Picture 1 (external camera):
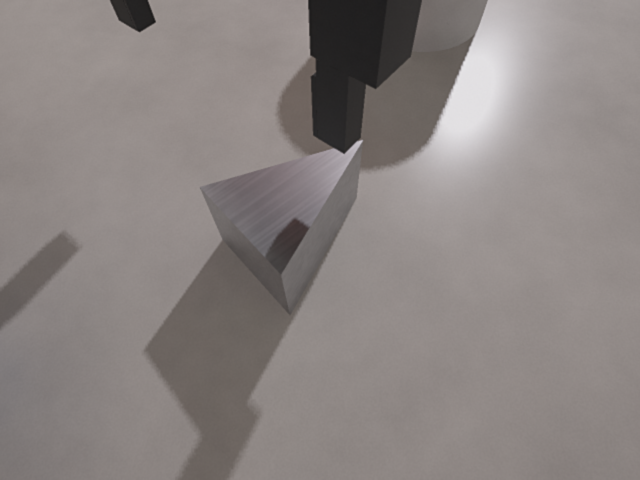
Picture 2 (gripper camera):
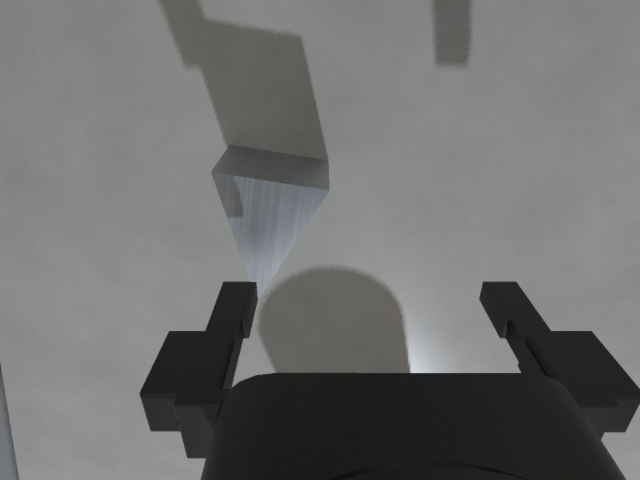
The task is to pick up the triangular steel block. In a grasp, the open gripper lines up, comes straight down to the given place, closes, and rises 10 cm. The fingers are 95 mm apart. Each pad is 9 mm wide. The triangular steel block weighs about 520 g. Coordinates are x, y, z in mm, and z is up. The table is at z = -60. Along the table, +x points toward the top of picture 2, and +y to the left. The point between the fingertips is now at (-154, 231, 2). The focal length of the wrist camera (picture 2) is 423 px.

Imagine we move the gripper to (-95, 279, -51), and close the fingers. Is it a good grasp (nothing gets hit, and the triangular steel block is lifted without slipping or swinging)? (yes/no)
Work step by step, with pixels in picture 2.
Open fingertips: (162, 123) and (364, 122)
Their height above the table: 9 mm
Way in: clear.
Between the pads: nothing. They close 8 mm to the side of it.
Answer: no
